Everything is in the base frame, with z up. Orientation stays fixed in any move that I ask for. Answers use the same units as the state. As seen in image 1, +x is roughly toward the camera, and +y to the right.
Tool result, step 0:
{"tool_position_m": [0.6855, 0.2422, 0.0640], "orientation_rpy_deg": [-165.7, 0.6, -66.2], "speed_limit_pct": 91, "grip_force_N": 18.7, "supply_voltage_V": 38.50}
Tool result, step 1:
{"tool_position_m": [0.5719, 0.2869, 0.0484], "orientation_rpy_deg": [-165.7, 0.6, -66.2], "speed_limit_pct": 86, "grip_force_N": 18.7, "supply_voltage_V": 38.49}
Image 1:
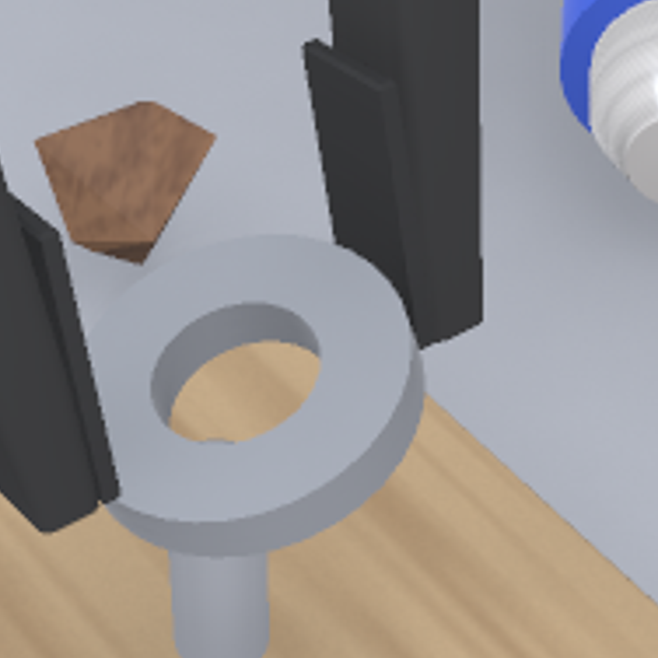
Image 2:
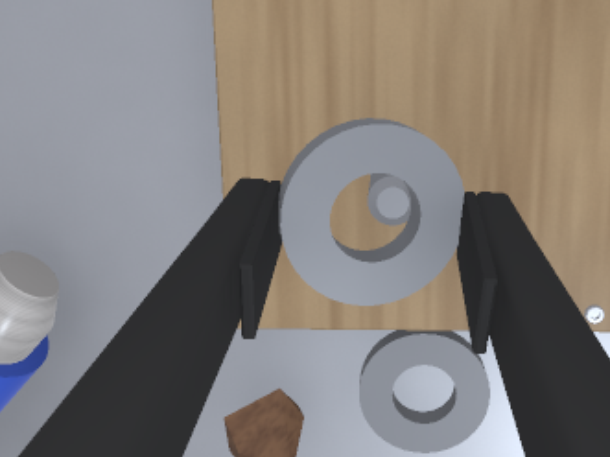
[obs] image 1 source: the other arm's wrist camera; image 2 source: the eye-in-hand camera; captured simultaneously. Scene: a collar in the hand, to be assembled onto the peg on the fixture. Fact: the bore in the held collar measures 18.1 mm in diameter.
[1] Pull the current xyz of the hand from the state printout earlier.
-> [0.5719, 0.2869, 0.0484]

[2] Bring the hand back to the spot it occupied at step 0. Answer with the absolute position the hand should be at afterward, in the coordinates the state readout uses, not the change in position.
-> [0.6855, 0.2422, 0.0640]

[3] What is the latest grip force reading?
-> 18.7 N

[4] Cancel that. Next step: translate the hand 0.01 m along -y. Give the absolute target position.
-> [0.5719, 0.2769, 0.0484]
